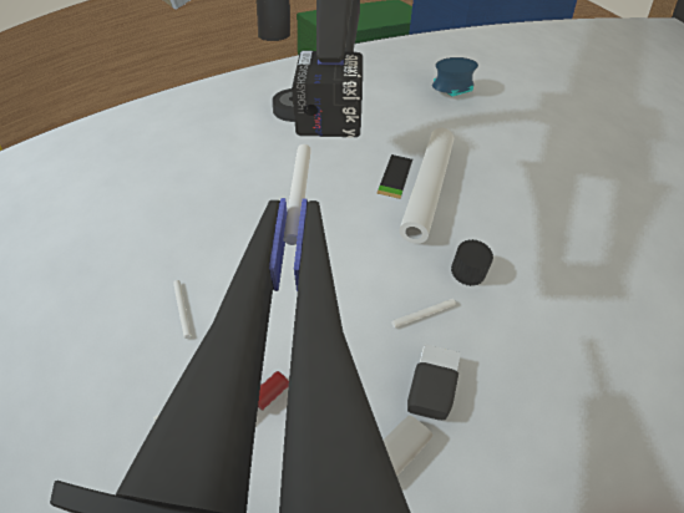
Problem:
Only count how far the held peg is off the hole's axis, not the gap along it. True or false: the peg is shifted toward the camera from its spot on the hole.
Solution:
True

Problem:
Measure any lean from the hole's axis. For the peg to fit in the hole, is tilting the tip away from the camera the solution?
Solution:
No

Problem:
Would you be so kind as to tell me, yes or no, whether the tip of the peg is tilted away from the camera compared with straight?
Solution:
Yes

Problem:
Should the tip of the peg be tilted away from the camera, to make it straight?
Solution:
No
